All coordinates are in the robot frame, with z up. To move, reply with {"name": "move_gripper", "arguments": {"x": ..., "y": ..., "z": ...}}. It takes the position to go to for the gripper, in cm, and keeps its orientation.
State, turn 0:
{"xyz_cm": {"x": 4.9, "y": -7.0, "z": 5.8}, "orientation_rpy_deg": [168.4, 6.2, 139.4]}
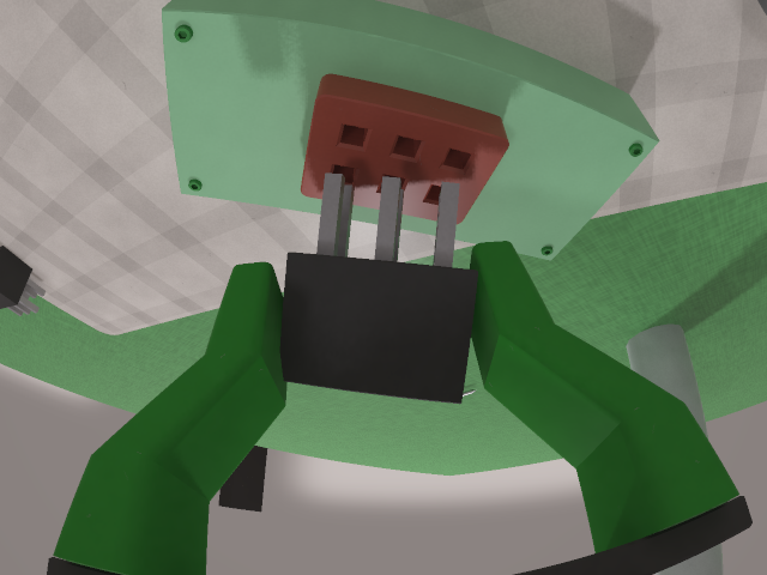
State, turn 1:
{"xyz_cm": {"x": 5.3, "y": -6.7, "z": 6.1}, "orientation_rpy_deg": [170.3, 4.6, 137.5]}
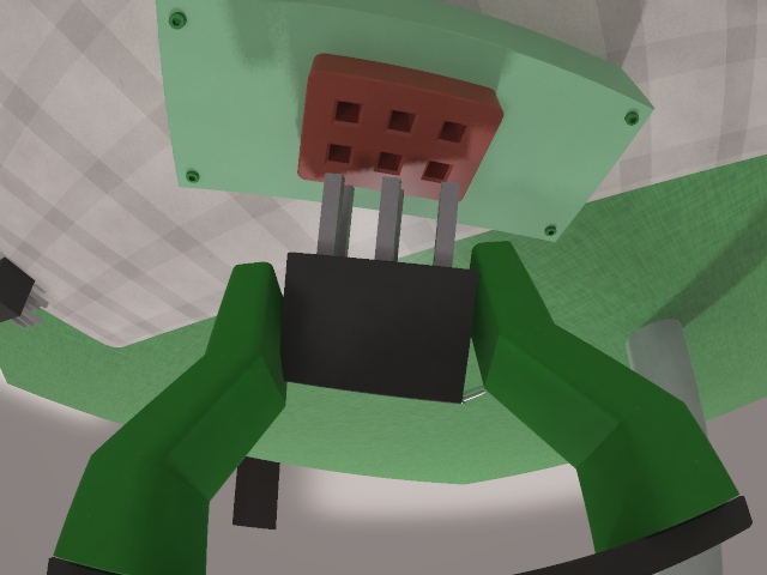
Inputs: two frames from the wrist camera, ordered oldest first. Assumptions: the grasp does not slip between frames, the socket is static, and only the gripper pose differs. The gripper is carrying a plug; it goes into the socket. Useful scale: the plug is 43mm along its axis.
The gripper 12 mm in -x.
{"name": "move_gripper", "arguments": {"x": 4.1, "y": -6.7, "z": 6.1}}
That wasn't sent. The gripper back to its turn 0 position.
{"name": "move_gripper", "arguments": {"x": 4.9, "y": -7.0, "z": 5.8}}
